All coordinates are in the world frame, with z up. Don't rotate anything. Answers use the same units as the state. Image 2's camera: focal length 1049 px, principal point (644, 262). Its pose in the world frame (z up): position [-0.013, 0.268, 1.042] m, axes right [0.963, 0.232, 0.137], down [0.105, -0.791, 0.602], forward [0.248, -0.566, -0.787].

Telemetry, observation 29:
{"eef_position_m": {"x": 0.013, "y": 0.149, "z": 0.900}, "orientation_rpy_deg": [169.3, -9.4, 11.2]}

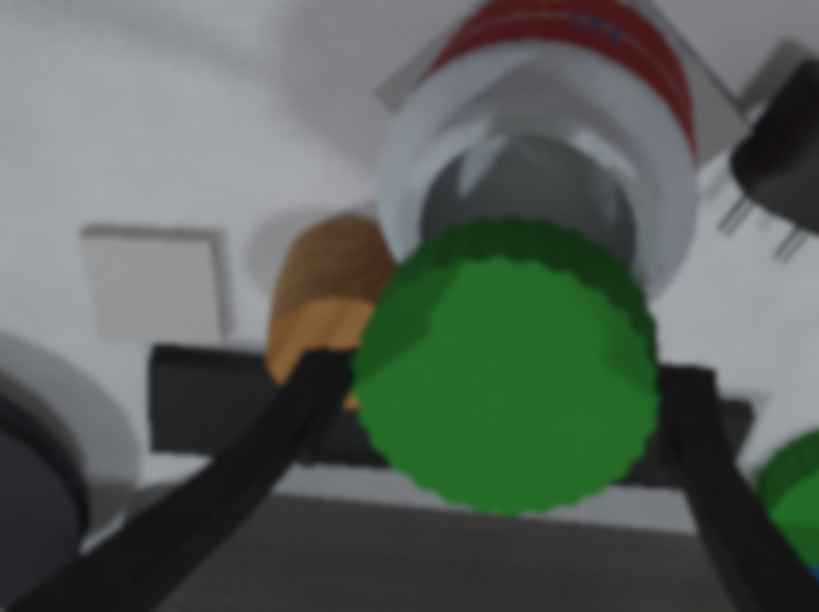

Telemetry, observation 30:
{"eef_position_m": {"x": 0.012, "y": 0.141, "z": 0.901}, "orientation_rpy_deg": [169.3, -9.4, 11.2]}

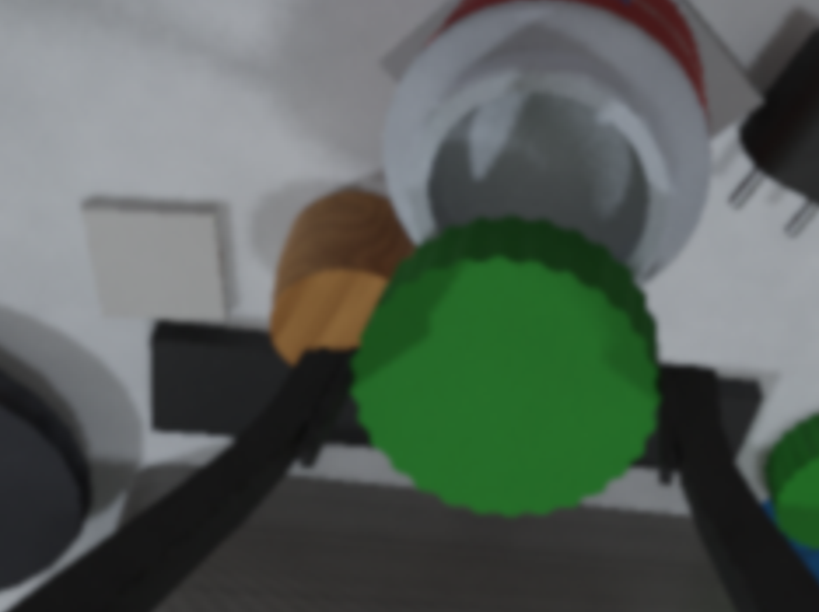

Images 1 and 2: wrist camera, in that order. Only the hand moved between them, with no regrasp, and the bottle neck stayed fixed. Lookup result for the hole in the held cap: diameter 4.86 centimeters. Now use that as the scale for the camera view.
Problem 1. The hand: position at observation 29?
{"x": 0.013, "y": 0.149, "z": 0.900}
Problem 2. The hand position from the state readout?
{"x": 0.012, "y": 0.141, "z": 0.901}
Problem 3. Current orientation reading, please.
[169.3, -9.4, 11.2]
